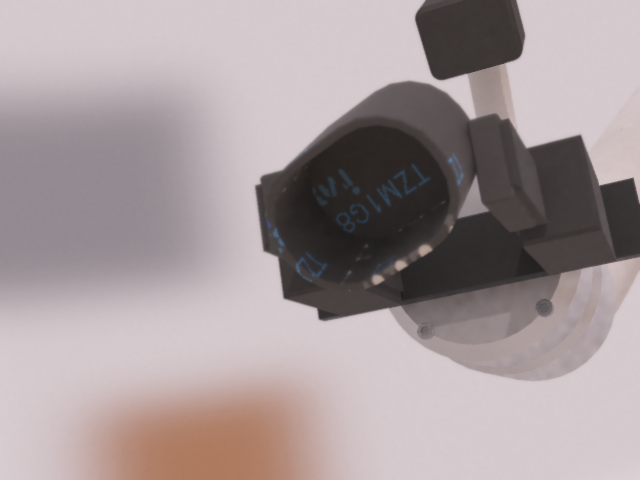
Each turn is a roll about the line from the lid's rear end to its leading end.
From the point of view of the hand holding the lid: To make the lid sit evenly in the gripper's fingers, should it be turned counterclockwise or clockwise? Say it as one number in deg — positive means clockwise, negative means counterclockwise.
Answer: -20

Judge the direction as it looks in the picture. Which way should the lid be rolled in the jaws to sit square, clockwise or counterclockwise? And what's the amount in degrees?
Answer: 20° clockwise

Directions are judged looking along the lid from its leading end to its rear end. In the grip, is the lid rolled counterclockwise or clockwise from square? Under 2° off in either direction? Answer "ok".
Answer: counterclockwise
